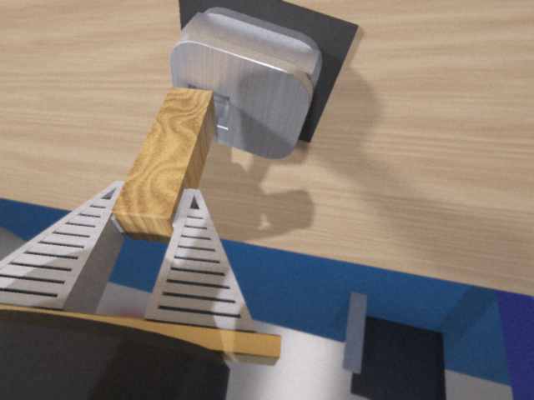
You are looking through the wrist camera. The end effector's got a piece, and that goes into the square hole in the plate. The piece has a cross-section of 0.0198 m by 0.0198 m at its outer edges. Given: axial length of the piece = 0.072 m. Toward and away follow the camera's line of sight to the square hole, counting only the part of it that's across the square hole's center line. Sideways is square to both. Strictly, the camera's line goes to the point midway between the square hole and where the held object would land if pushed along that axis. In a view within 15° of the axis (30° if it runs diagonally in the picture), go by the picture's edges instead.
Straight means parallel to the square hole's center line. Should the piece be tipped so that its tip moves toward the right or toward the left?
Its tip should move toward the right.
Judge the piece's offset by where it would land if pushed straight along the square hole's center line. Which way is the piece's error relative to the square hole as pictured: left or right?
Left
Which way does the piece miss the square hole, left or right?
left
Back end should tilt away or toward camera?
away
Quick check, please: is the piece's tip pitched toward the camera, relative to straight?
No
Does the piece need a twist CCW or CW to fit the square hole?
It needs a 7° twist CW.
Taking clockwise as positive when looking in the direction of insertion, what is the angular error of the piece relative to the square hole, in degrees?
-7°
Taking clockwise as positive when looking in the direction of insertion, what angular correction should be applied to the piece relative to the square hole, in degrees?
7°
